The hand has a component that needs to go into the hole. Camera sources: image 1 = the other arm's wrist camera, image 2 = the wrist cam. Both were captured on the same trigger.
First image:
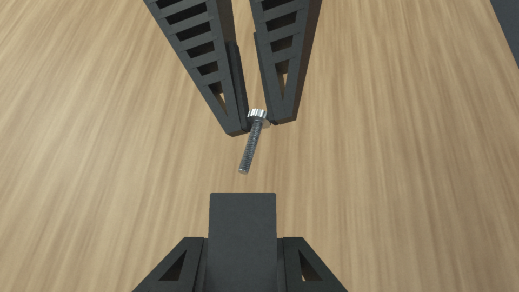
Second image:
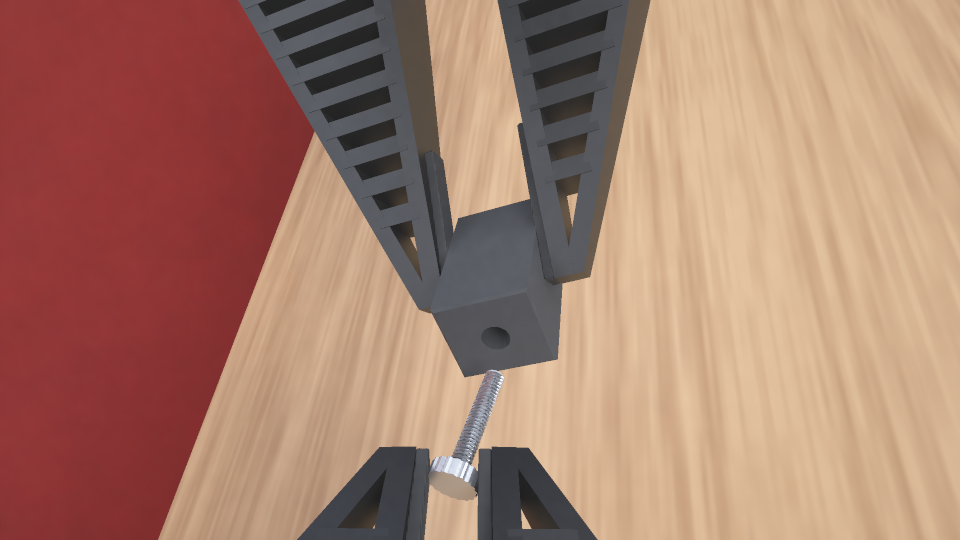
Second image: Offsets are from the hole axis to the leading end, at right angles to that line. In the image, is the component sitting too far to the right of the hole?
Yes
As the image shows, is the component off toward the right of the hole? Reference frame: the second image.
Yes
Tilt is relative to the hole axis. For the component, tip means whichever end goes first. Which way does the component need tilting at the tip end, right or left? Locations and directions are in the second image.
Left
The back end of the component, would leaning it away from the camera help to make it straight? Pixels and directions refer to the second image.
No
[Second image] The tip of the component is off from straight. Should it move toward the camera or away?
away
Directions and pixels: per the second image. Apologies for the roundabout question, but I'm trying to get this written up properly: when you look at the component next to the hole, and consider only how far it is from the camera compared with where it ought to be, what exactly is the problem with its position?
It's too far from the camera
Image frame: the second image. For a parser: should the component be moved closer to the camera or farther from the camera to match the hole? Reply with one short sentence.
It should be moved closer to the camera.
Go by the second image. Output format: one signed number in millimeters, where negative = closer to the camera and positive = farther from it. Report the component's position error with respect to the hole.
0.9
